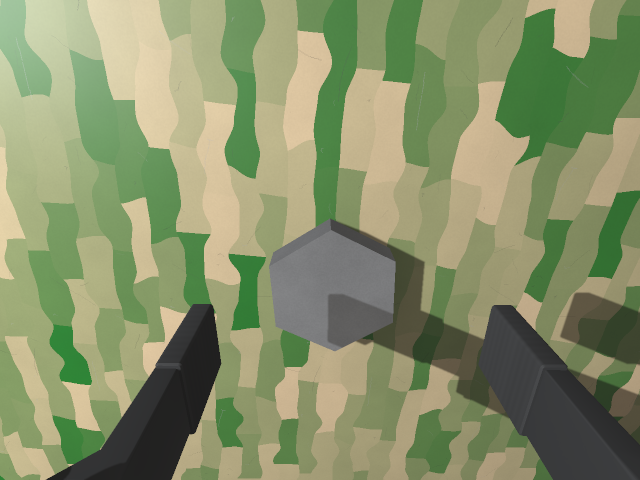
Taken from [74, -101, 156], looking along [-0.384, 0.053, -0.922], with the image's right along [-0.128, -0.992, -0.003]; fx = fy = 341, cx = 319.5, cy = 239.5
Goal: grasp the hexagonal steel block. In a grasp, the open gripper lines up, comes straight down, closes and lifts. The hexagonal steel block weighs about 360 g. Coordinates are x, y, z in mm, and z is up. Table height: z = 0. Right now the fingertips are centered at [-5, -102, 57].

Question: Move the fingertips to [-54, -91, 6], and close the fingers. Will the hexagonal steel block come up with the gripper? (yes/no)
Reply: no

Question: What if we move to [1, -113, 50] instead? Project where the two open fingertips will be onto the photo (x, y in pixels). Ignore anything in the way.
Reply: [247, 304] and [506, 305]

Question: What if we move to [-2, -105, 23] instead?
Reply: [243, 278] and [457, 279]

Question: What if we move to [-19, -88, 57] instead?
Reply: [189, 368] and [443, 369]

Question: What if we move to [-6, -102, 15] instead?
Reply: [243, 278] and [445, 278]

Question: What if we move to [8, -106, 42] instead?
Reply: [230, 282] and [479, 282]

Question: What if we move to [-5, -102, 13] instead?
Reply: [243, 275] and [443, 276]
